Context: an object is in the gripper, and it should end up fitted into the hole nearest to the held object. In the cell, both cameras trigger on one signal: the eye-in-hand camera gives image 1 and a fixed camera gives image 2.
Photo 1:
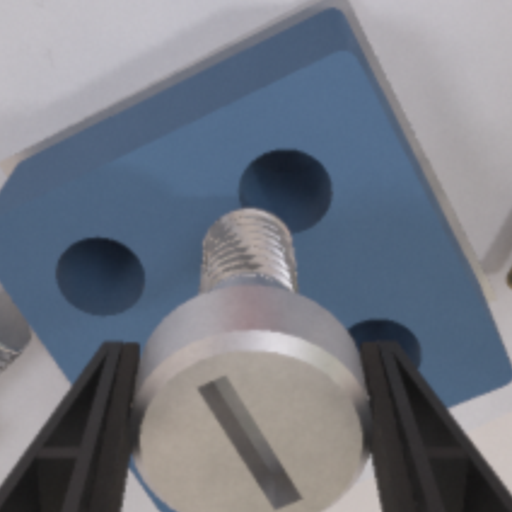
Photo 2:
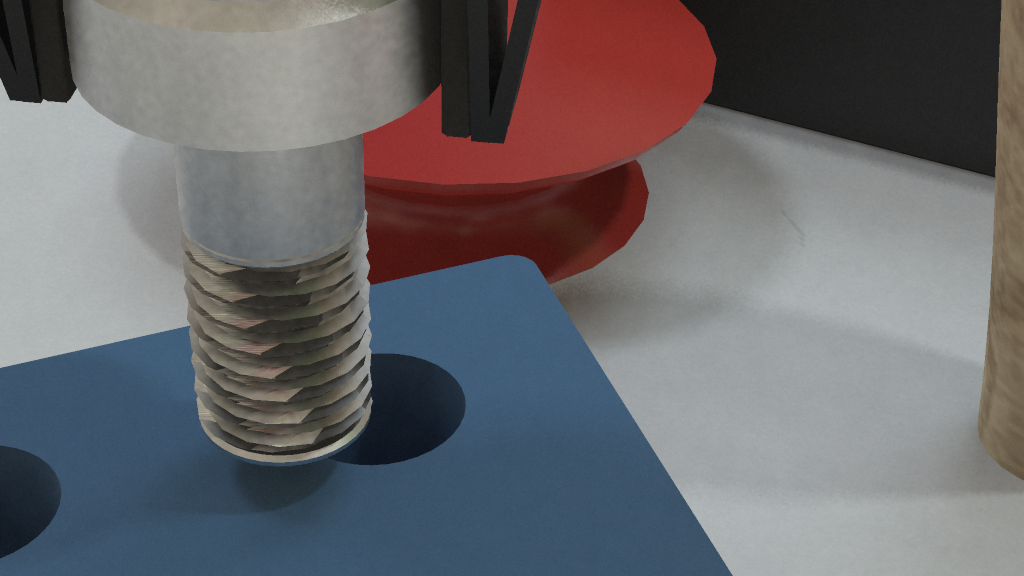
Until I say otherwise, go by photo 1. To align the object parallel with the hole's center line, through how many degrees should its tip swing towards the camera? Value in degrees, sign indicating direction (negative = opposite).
1
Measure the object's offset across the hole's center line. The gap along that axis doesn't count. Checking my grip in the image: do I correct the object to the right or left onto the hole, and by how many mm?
Right, 6.3 mm
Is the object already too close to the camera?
No
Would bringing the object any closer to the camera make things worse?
No
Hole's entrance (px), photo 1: [285, 192]
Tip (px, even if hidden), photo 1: [248, 247]
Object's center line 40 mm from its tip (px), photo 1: [250, 396]
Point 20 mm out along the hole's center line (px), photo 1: [286, 249]
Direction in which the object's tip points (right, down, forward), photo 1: [0.00, -0.33, 0.94]
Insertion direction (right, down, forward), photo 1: [0.04, -0.34, 0.94]
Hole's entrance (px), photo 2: [377, 407]
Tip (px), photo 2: [285, 414]
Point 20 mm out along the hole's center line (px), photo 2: [362, 231]
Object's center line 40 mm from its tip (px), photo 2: [261, 21]
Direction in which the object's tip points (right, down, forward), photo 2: [-0.01, 0.81, 0.58]
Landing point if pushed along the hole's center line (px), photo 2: [290, 458]
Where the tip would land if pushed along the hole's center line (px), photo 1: [249, 232]
